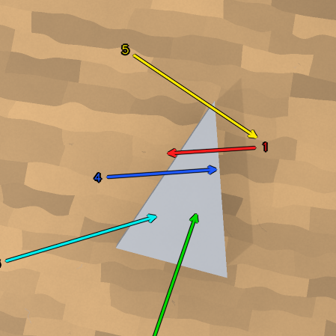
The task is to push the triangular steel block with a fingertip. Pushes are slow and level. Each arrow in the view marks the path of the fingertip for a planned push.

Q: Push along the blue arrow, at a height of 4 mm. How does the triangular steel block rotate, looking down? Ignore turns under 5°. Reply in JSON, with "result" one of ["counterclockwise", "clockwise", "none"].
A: {"result": "clockwise"}
